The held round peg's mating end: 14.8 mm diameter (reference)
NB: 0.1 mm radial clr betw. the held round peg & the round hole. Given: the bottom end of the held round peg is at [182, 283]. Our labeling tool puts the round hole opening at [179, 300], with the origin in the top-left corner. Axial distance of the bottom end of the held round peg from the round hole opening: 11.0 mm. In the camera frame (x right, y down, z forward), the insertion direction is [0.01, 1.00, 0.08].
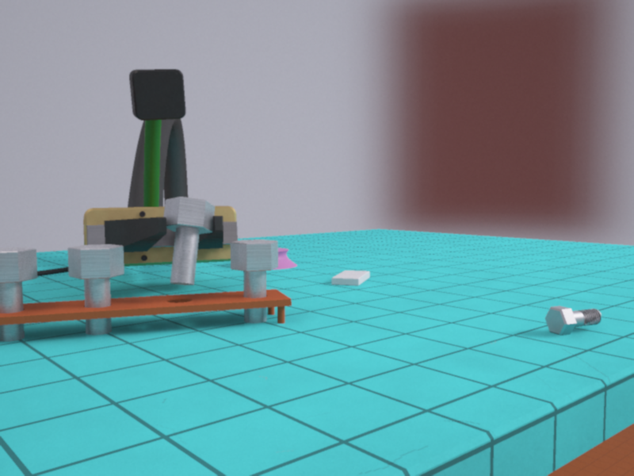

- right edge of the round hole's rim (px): [191, 299]
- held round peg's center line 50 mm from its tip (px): [190, 206]
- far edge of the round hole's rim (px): [179, 298]
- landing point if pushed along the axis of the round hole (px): [182, 301]
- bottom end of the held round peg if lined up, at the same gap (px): [179, 283]
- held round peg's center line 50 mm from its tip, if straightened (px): [180, 204]
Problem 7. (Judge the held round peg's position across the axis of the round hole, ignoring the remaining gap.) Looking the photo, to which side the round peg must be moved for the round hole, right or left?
Left
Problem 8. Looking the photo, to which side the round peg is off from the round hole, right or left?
Right
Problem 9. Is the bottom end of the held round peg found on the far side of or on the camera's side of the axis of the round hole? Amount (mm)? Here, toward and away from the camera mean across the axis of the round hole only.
Hard to tell from this view: somewhere between 5.0 mm to the camera's side and 10.0 mm to the far side. I'd look again from closer, or from another side.
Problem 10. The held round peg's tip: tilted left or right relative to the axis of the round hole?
left
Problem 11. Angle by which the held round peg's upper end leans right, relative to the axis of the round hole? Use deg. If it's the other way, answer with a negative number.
+7
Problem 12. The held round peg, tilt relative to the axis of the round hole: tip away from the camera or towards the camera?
towards
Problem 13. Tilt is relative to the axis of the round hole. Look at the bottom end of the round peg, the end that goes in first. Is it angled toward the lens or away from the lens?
toward
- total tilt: 16°
